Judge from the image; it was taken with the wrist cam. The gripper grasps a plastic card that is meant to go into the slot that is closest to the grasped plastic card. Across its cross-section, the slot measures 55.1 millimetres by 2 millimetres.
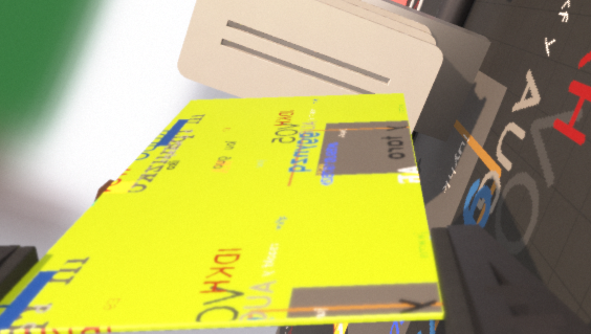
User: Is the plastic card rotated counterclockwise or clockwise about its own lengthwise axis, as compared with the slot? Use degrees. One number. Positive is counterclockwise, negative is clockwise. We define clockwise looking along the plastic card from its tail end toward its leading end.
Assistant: +22.9

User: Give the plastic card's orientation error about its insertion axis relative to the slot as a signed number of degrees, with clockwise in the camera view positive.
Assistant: -22.9°

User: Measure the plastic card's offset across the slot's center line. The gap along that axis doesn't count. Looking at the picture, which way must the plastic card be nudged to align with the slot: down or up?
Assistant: Up

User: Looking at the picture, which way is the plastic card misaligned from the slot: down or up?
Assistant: Down

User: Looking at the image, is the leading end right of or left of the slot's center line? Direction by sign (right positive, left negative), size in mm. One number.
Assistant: +0.5

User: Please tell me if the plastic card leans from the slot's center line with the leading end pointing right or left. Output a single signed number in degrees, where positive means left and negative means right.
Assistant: -0.7

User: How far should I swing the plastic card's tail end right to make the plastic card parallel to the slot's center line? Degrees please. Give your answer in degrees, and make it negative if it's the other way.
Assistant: +0.7

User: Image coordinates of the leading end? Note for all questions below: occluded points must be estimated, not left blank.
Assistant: (297, 97)

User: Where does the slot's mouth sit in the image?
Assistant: (309, 53)

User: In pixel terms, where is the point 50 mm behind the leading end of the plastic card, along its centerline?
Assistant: (264, 185)

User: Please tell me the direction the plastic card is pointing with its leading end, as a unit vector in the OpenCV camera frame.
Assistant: [-0.03, -0.28, 0.96]

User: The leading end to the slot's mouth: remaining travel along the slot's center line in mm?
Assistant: Can't tell exactly from nearly end-on: roughly 28 to 49 mm. A look from the side would settle it.

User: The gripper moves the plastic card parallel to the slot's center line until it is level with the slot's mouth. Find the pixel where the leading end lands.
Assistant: (311, 57)

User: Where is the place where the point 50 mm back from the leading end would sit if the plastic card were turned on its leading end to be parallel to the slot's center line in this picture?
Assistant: (267, 186)
